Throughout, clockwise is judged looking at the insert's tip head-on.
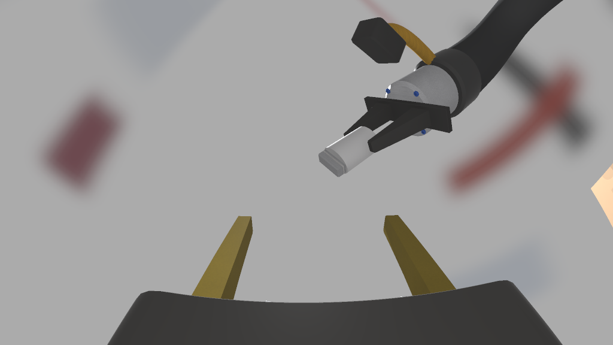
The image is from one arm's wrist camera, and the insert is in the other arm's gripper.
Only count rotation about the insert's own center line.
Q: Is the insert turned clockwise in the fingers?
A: yes

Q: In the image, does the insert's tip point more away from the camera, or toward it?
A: toward
